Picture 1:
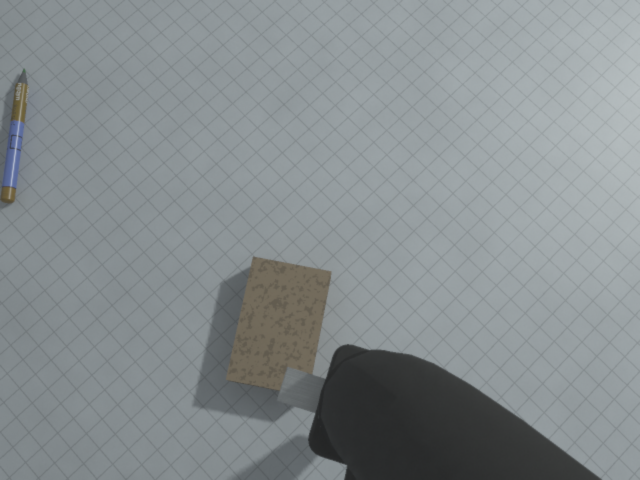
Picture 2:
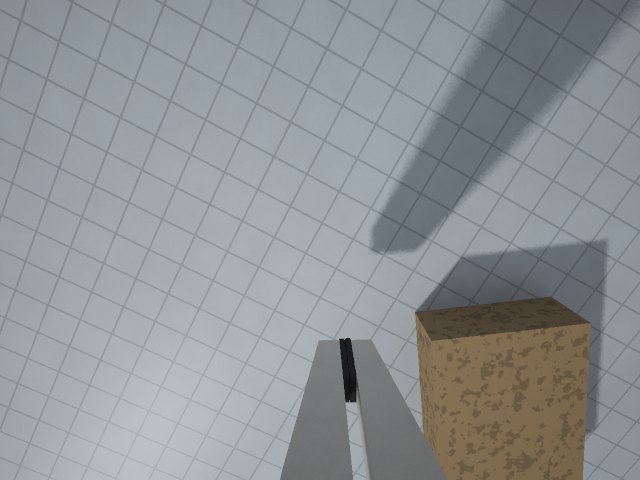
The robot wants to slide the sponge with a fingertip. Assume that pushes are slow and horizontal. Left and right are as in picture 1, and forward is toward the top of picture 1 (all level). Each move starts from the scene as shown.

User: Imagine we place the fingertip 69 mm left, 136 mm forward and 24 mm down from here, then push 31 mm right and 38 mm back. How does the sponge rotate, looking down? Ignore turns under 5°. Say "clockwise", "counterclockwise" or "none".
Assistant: clockwise

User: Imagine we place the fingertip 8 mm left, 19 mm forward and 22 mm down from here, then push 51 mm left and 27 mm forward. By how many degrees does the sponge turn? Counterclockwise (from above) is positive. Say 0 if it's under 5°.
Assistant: -31

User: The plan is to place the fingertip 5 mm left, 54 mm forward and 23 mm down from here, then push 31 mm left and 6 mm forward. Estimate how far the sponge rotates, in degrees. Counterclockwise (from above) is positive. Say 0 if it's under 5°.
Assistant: 0

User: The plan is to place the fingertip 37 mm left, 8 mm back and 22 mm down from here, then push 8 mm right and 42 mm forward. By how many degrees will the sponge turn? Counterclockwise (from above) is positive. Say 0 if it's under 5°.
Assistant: 12

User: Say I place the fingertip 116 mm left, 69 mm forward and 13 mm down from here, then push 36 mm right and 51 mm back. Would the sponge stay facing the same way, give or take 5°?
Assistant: No.

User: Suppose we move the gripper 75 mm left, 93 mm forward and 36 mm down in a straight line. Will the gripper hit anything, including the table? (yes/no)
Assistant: yes

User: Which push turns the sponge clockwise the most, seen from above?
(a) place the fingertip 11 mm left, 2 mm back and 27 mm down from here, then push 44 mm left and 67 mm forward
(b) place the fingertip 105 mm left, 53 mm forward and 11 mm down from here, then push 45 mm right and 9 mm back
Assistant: (a)

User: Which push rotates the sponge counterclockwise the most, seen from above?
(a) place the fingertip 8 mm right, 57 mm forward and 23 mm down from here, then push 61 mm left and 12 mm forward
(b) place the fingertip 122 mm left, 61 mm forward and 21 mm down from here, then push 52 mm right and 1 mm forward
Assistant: (a)

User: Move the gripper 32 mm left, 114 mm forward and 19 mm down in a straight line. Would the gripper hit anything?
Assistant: Yes

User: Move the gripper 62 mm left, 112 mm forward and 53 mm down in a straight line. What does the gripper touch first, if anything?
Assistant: The sponge
